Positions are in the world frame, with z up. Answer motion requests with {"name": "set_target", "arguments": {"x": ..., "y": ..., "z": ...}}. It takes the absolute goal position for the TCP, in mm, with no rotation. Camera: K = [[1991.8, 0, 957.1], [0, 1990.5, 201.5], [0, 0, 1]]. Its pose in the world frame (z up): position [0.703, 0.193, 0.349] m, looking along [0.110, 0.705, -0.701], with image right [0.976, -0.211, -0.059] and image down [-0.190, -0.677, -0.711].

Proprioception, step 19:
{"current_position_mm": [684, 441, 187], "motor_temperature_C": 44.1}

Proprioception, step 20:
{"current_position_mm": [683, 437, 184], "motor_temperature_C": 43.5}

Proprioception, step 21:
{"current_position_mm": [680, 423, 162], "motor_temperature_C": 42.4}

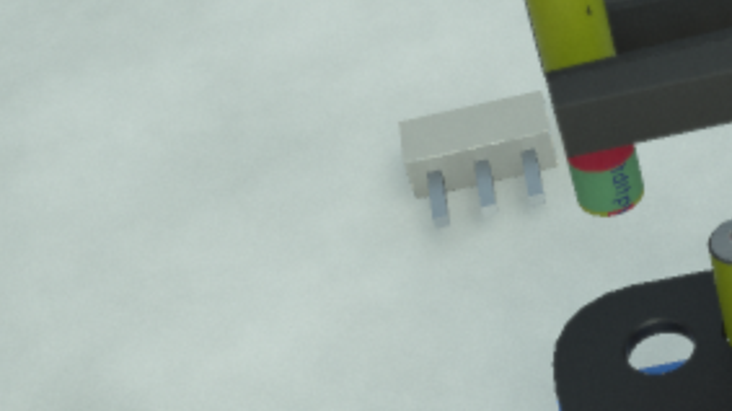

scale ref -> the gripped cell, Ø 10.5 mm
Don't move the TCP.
{"name": "set_target", "arguments": {"x": 680, "y": 423, "z": 162}}
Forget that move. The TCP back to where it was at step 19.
{"name": "set_target", "arguments": {"x": 684, "y": 441, "z": 187}}
